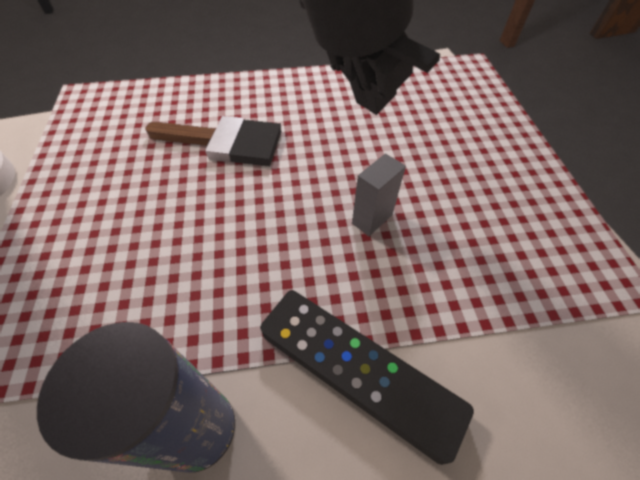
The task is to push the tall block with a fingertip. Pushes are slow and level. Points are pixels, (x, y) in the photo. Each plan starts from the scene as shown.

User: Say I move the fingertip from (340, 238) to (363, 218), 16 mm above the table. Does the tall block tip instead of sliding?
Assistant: No

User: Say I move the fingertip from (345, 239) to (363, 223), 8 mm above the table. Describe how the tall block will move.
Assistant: It slides along with almost no turn.

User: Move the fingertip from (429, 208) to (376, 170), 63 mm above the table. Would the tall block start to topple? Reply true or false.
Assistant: true

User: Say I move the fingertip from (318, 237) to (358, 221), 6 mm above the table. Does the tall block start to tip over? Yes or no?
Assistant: No
